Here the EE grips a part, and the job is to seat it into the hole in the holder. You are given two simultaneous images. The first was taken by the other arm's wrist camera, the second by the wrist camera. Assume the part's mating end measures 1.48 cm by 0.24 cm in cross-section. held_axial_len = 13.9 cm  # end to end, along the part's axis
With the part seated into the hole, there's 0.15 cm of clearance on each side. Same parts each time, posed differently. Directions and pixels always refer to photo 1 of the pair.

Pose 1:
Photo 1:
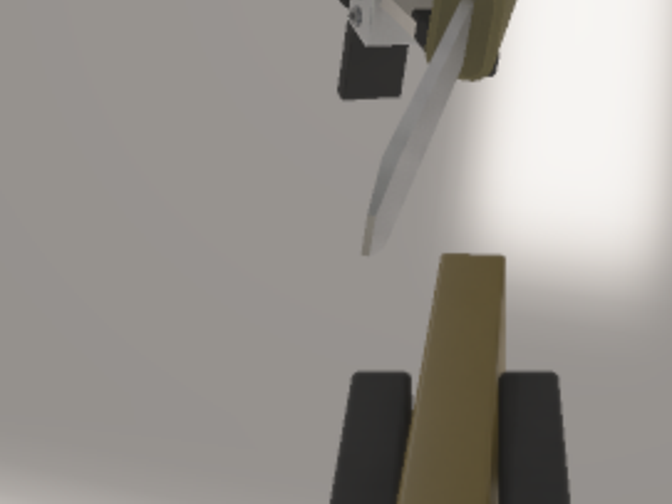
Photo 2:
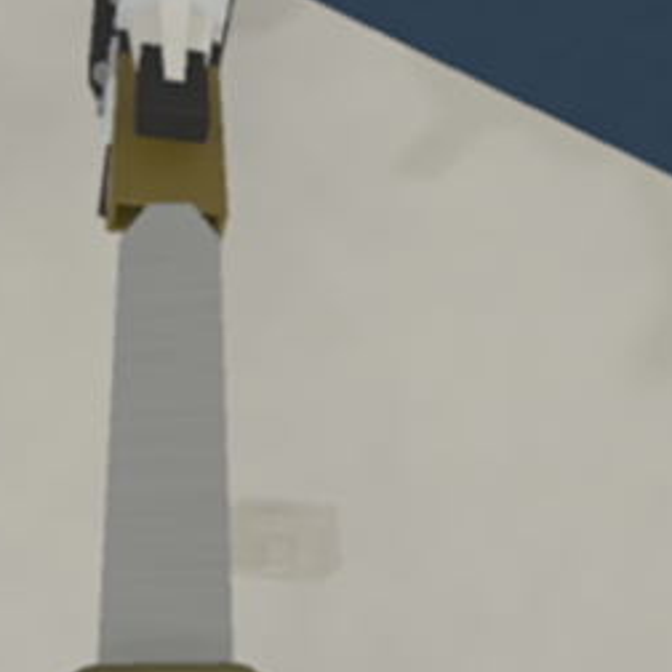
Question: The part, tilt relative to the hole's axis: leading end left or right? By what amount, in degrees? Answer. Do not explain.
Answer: left, 5°

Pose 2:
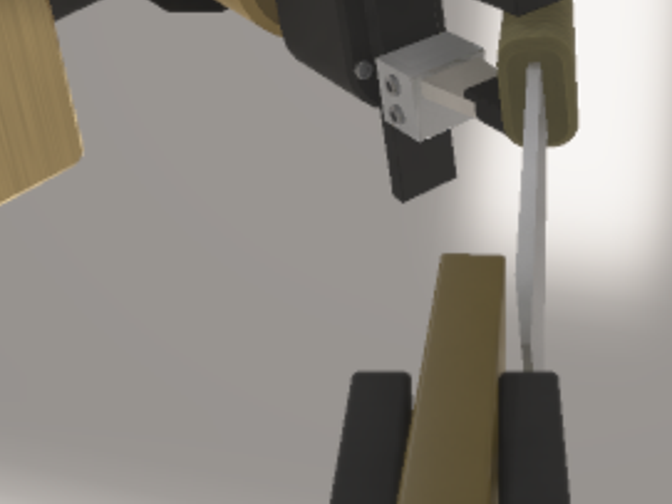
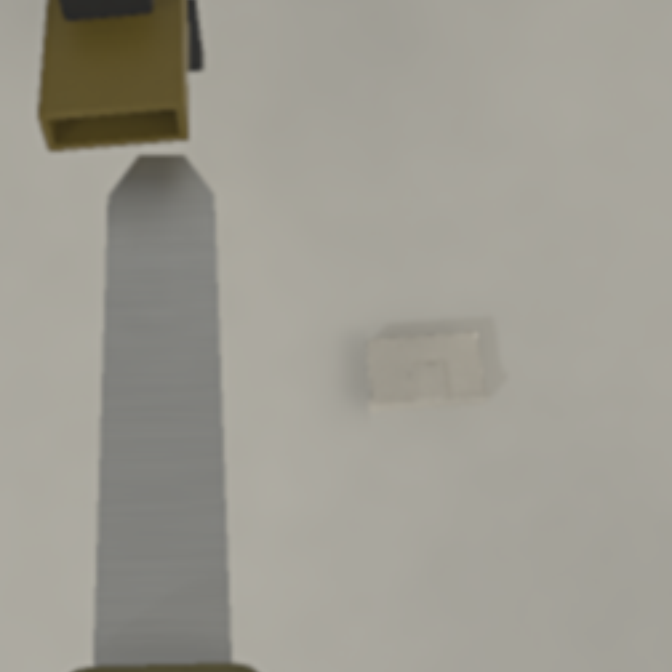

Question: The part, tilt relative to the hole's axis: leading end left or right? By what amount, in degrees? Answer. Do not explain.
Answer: 0°
